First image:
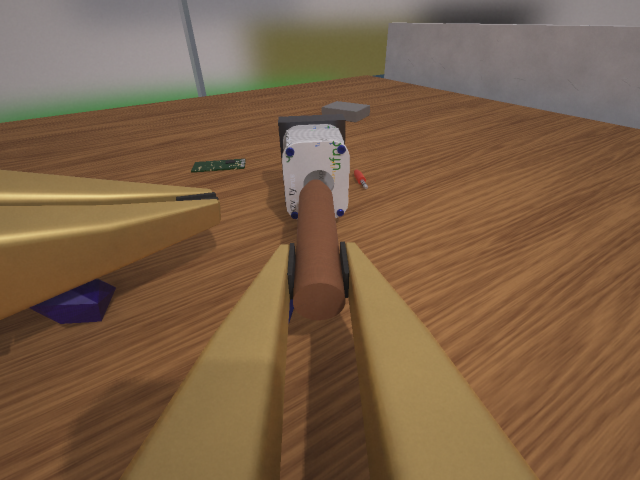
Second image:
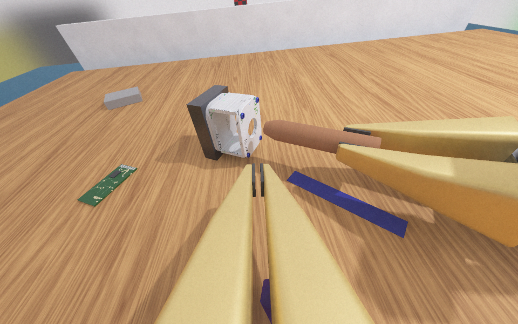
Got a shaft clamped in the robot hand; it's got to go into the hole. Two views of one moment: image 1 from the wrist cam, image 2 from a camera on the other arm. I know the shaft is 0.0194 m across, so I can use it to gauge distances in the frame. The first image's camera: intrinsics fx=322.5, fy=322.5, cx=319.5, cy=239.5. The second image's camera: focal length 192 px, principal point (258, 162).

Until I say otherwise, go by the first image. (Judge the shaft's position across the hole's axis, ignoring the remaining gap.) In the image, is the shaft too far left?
Yes

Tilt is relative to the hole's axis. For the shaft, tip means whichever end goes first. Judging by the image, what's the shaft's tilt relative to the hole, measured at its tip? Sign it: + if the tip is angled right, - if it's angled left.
2.9°

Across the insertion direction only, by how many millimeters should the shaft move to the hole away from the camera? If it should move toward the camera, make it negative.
+5.4 mm
